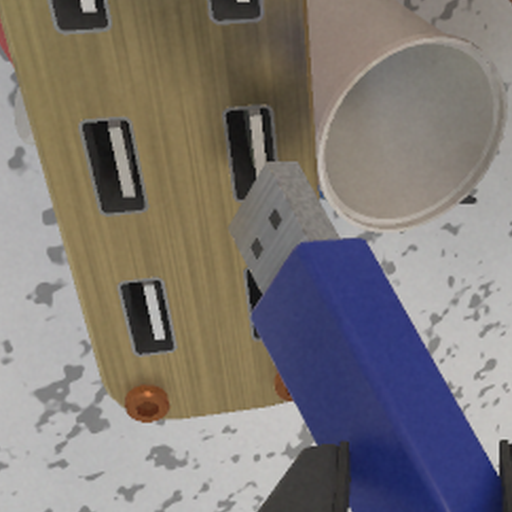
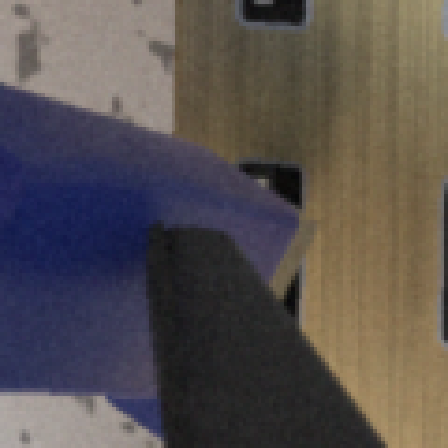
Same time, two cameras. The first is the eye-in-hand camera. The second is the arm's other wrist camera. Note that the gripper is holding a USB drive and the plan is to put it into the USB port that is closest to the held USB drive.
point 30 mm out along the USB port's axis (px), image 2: (231, 398)
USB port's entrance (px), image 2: (267, 244)
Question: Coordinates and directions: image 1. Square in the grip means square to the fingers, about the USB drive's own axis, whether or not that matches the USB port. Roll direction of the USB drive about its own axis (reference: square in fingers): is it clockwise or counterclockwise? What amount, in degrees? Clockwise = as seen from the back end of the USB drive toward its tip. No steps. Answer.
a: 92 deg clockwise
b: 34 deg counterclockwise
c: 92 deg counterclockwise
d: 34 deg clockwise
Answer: d
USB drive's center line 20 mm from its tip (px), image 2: (156, 261)
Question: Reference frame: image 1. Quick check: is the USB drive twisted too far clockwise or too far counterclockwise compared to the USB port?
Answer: clockwise
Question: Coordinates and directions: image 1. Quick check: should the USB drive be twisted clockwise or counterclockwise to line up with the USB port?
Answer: counterclockwise
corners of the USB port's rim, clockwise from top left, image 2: (237, 160), (302, 166), (298, 328), (233, 321)
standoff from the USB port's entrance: 8 mm
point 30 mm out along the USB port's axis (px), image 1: (287, 317)
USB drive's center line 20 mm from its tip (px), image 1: (336, 333)
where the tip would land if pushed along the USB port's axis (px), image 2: (267, 244)
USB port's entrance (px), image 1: (252, 155)
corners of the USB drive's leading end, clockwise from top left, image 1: (265, 160), (297, 159), (257, 226), (225, 227)
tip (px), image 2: (259, 279)
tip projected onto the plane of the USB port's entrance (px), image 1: (252, 155)
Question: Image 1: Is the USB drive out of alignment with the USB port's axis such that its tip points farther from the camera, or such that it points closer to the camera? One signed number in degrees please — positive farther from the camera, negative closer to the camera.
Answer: -22
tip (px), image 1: (261, 194)
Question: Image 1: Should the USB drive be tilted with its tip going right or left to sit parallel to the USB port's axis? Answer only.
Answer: right
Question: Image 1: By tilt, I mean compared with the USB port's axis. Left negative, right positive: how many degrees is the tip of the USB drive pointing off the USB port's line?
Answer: -14°
